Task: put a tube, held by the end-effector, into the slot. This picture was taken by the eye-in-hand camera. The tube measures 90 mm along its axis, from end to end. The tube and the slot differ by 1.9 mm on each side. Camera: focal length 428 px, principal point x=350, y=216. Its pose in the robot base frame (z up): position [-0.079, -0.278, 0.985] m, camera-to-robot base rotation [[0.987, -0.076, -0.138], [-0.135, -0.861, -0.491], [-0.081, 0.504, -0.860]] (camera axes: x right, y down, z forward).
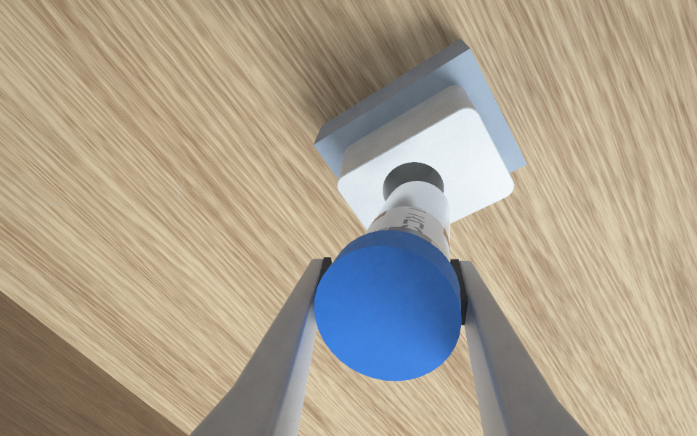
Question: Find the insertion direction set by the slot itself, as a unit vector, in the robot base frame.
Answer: [0.00, 0.00, -1.00]
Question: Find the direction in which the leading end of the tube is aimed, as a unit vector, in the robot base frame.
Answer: [0.11, -0.27, -0.96]
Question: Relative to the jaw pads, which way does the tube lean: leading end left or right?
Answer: right
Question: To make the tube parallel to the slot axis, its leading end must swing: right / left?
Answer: left
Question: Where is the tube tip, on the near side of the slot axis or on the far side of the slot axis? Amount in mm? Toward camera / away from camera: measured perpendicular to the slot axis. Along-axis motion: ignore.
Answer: near side, 9.2 mm
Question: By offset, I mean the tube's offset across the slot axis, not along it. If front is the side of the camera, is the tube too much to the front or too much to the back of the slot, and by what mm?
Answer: Too much to the front, 9.2 mm.
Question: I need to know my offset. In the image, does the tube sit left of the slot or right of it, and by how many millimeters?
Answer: Right of it, 0.9 mm
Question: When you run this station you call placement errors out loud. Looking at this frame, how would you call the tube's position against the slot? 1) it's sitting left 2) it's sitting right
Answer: 2
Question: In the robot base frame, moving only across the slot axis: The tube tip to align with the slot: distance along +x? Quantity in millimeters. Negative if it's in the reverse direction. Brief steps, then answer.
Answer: Move right ≈ -0.9 mm, along [1.00, 0.03, 0.00]
Move to the far side ≈ 9.2 mm, along [0.03, -1.00, 0.00]
x: -0.9 × 1.0 + 9.2 × 0.03 = -0.6 mm
Answer: -0.6
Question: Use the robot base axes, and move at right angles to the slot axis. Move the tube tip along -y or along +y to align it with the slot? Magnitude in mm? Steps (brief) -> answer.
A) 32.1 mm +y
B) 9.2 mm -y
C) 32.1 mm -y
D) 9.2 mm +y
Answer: Move right ≈ -0.9 mm, along [1.00, 0.03, 0.00]
Move to the far side ≈ 9.2 mm, along [0.03, -1.00, 0.00]
y: -0.9 × 0.03 + 9.2 × -1.0 = -9.2 mm
Answer: B
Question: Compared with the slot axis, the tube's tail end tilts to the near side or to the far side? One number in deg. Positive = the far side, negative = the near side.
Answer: -16
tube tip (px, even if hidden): x=417, y=212
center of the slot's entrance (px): x=413, y=190
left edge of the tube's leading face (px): x=388, y=214
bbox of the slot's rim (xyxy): [382, 162, 443, 216]
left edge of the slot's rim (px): x=382, y=193
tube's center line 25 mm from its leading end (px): x=411, y=229
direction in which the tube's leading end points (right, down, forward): [0.22, -0.26, 0.94]
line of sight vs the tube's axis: 15 degrees
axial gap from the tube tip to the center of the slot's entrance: 38.5 mm
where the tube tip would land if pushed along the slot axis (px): x=413, y=173
